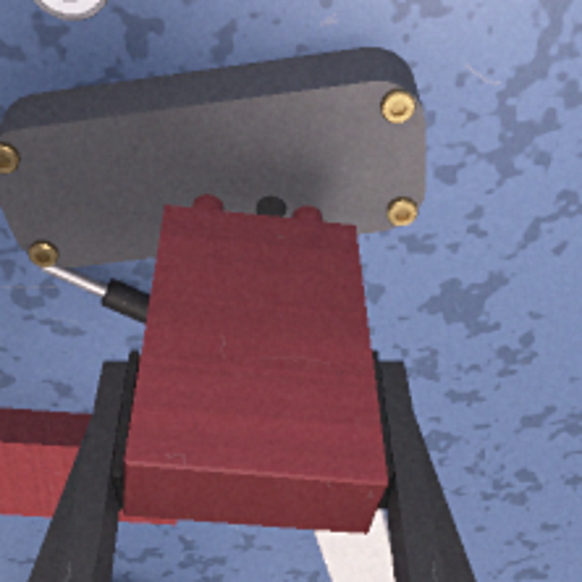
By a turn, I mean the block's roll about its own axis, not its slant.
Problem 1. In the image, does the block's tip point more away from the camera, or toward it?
Away
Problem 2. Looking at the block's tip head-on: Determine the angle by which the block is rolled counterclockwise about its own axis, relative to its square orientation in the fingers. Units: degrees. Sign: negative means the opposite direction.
7
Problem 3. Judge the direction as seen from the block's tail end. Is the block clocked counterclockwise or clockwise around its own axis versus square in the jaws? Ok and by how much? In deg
7° clockwise
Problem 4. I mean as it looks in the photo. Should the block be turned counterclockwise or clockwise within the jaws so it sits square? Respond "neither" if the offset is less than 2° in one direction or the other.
Counterclockwise
